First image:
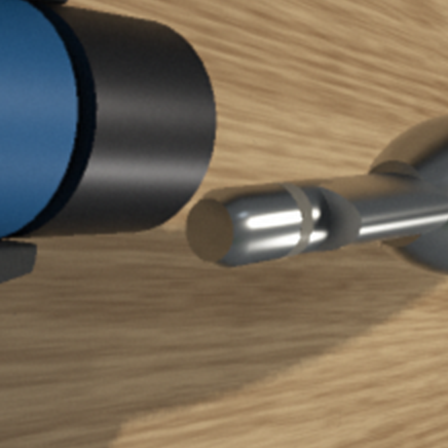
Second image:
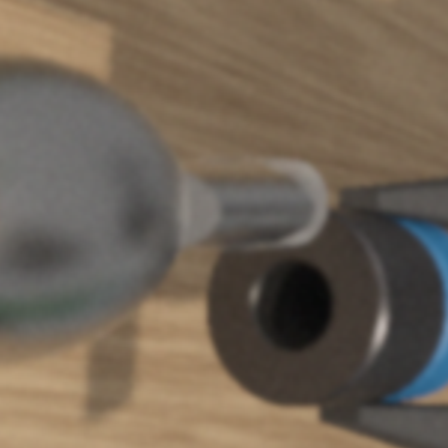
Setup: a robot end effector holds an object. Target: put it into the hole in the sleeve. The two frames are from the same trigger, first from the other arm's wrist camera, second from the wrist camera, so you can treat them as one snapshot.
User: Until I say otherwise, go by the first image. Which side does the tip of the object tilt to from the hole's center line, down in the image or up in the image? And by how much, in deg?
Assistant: Down, 4°
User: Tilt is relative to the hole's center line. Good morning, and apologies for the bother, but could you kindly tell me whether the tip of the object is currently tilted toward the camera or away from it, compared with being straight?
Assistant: Away
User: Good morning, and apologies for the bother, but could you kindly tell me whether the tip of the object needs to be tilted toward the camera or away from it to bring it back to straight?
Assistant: Toward
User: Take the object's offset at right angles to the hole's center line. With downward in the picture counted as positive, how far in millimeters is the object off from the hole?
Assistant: +8.6 mm
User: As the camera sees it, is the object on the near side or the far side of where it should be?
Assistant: the near side
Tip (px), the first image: (209, 230)
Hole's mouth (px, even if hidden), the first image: (134, 125)
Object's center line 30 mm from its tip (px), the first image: (409, 201)
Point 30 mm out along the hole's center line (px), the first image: (340, 138)
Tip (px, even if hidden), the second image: (295, 202)
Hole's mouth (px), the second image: (292, 305)
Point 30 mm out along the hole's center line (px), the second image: (86, 296)
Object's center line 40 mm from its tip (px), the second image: (13, 208)
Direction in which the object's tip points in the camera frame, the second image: [0.31, 0.00, 0.95]
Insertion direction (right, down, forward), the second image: [0.36, 0.08, 0.93]
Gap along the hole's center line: 6.7 mm
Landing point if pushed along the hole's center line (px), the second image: (333, 208)
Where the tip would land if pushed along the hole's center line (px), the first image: (154, 232)
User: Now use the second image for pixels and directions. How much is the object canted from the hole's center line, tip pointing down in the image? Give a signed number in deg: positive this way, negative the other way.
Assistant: -4
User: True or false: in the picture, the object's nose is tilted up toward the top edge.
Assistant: True
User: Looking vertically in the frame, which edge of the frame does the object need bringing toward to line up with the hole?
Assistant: The bottom edge
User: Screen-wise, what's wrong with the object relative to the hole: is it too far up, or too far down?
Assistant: It's too far up on the screen.
